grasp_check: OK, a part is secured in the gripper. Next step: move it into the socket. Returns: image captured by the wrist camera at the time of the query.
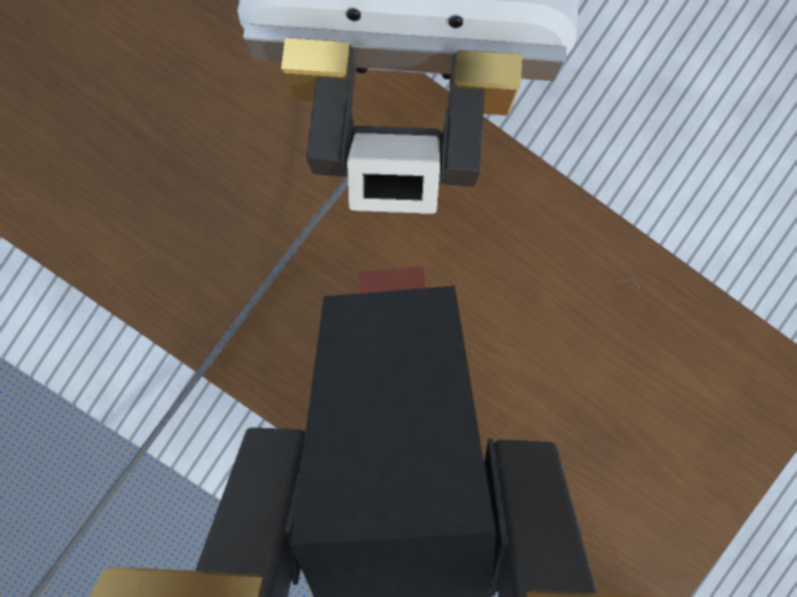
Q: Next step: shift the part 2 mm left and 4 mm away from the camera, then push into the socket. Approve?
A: No. That move goes the wrong way. Swing the part's tail end 3° left, pivoting on its tip. Twist it 6° clockwise, as seen from its tail end. Move the part 2 mm left and 4 mm towards the camera. Then slide it straight in.

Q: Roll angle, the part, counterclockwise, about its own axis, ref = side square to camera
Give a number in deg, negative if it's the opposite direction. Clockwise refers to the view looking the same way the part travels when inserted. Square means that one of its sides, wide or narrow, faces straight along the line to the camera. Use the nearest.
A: +4

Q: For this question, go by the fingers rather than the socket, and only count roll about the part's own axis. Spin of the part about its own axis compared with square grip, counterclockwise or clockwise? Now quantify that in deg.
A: 6° counterclockwise

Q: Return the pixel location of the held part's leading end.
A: (392, 277)

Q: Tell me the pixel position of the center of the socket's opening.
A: (393, 187)

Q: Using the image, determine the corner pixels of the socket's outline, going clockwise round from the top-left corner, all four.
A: (363, 173), (423, 176), (421, 200), (363, 197)

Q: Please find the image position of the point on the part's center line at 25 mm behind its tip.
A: (393, 341)

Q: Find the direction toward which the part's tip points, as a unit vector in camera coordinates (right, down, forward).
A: [-0.01, -0.64, 0.77]

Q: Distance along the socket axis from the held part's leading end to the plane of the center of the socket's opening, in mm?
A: 46 mm

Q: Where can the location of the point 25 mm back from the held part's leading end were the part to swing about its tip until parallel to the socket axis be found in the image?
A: (387, 340)

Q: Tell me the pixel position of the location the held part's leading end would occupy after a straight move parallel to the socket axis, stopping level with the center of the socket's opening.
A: (398, 197)
